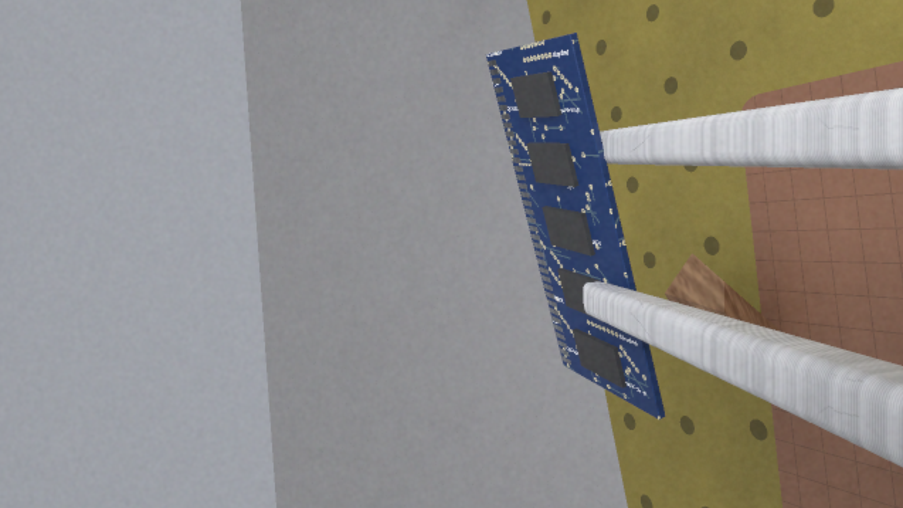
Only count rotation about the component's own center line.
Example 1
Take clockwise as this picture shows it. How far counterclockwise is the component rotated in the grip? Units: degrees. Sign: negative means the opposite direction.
17

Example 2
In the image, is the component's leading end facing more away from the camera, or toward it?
away

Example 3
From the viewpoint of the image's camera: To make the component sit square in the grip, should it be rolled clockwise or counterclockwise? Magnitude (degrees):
17° clockwise
